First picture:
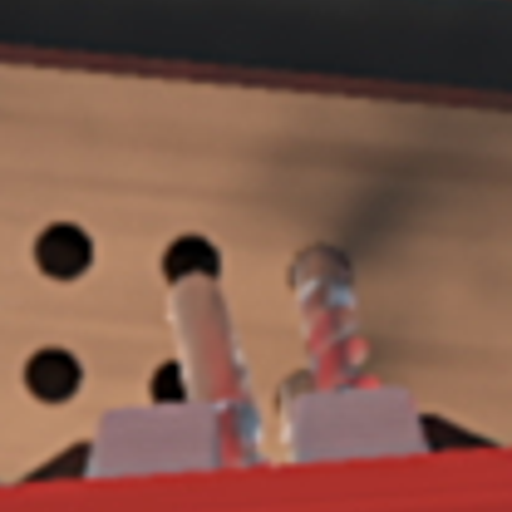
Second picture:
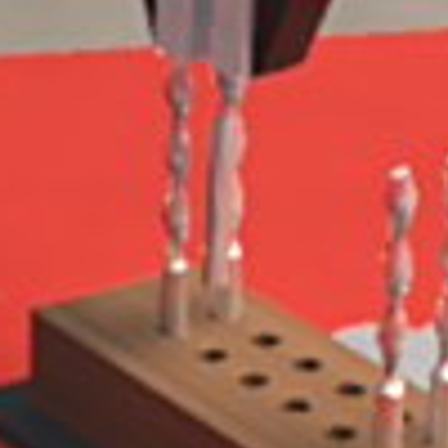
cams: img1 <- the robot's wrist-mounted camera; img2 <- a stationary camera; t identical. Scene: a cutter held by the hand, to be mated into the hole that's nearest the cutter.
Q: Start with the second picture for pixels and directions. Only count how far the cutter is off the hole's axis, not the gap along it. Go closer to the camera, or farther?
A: Closer.
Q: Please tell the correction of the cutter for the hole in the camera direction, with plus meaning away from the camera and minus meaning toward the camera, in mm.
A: -0.7 mm
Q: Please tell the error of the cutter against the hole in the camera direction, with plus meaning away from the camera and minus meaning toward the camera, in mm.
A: +0.7 mm
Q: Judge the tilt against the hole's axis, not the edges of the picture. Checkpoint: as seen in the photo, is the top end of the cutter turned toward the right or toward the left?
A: right
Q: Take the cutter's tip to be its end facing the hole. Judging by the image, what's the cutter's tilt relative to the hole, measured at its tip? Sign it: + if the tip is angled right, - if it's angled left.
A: -2°
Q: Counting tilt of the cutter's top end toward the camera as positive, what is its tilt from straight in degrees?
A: -9°
